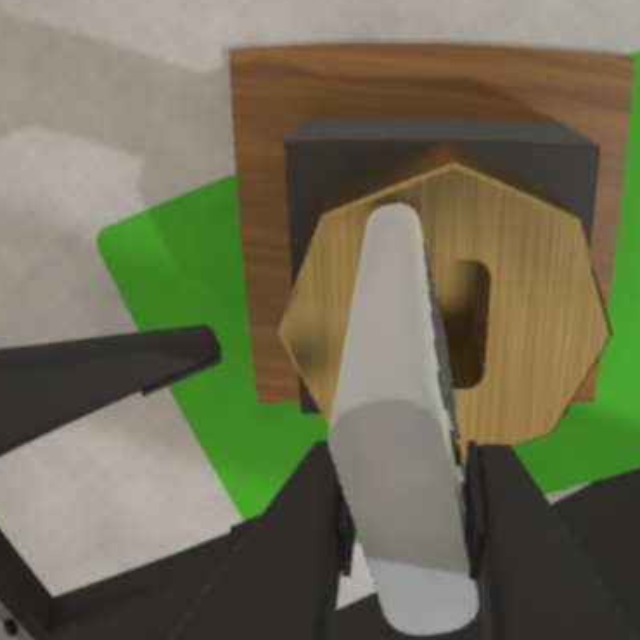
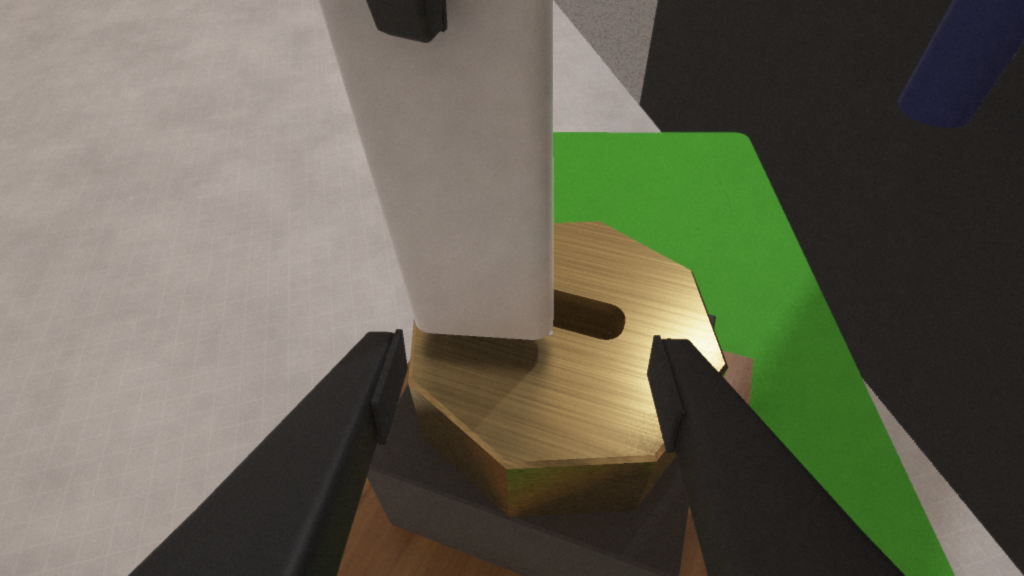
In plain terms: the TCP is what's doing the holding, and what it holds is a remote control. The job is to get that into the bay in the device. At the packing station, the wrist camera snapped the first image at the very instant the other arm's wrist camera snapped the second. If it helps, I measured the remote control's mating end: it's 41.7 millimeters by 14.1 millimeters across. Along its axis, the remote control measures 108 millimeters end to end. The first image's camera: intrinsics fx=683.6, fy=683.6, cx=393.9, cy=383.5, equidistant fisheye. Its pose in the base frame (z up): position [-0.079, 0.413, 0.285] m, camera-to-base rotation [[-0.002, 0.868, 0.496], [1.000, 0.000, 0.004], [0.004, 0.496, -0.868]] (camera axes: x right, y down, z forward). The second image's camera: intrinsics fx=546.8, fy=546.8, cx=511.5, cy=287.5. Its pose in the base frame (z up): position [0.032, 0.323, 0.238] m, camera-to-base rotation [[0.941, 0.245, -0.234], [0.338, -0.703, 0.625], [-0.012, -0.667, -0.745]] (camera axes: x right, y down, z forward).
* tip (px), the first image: [405, 277]
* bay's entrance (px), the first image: [462, 327]
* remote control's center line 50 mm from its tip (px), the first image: [406, 352]
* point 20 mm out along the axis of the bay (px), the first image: [469, 358]
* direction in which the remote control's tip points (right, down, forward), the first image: [0.01, -0.46, 0.89]
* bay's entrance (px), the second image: [559, 308]
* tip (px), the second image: [483, 318]
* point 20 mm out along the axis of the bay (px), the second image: [562, 265]
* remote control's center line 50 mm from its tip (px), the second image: [463, 184]
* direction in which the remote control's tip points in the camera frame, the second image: [0.06, 0.67, 0.74]
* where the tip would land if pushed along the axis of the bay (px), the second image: [485, 334]
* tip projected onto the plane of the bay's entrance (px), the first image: [404, 267]
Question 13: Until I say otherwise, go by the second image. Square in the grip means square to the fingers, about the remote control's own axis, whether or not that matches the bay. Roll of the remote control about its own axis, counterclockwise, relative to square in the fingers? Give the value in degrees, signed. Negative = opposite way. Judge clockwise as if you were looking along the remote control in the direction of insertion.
12.8
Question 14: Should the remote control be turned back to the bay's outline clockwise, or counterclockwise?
clockwise
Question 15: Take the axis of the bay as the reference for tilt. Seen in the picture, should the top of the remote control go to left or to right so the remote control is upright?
right
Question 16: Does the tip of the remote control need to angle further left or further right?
Further left
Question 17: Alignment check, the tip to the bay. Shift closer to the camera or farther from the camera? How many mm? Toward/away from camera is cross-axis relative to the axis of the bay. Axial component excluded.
farther, 10 mm
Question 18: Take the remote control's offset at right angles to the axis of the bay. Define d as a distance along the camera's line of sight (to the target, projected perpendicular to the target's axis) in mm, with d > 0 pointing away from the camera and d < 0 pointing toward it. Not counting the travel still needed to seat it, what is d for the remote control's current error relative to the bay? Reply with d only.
-10
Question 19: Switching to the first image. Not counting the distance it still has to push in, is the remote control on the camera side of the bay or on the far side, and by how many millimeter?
On the camera side, 21 mm.
